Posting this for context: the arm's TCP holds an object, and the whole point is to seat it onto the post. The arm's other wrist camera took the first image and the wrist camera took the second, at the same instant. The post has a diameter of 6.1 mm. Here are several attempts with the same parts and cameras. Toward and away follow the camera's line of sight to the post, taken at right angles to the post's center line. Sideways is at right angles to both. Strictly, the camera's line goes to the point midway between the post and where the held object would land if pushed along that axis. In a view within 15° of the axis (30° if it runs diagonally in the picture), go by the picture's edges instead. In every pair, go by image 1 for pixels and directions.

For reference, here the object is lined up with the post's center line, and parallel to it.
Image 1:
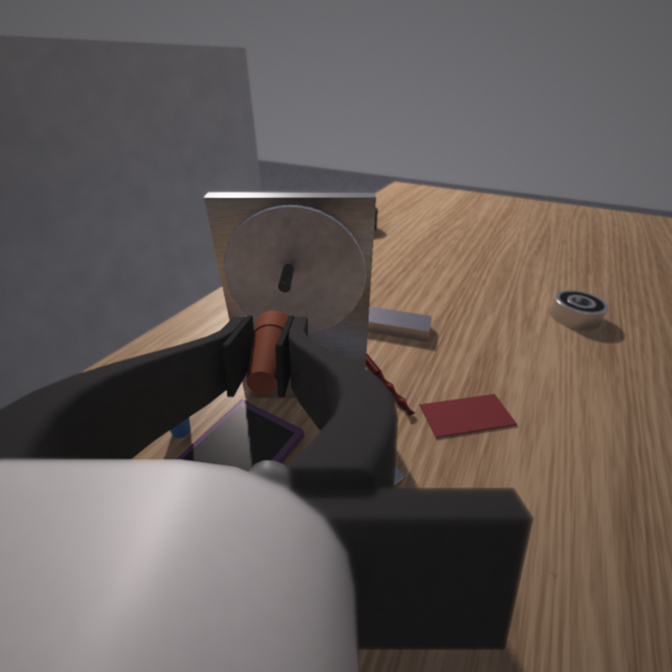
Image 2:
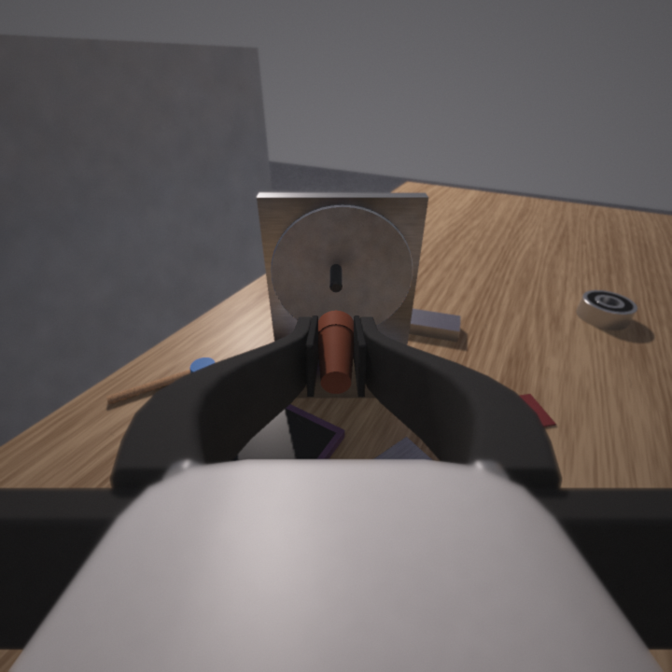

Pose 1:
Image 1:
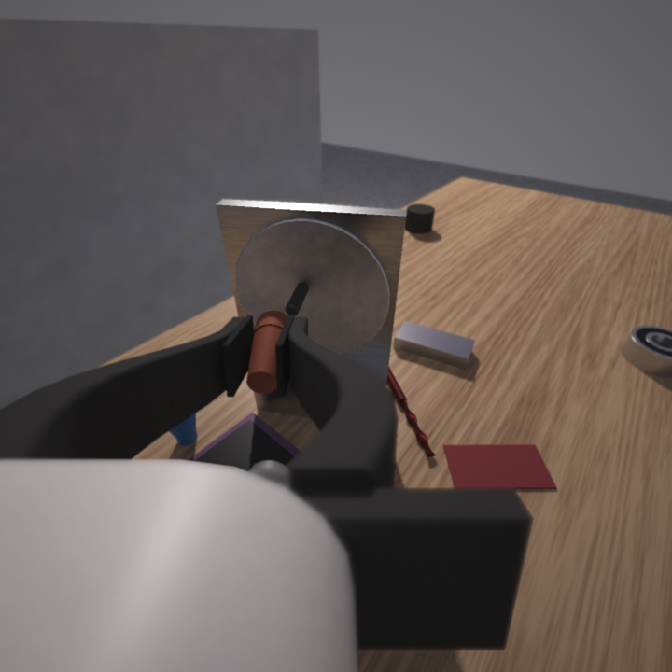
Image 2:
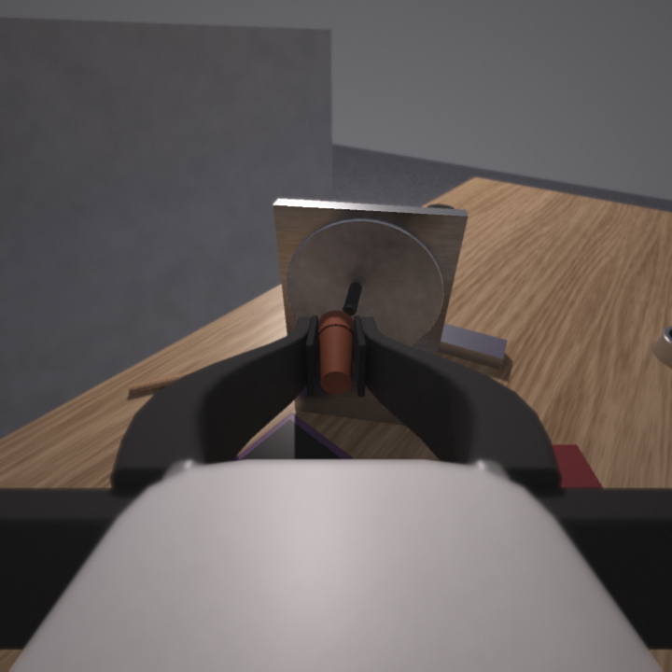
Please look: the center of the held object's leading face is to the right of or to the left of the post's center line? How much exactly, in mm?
left, 3.2 mm
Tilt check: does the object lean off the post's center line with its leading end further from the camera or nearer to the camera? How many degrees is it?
further, 6 degrees
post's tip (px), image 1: (291,311)
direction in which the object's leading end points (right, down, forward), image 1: [0.00, -0.59, 0.81]
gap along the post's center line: 10.2 mm
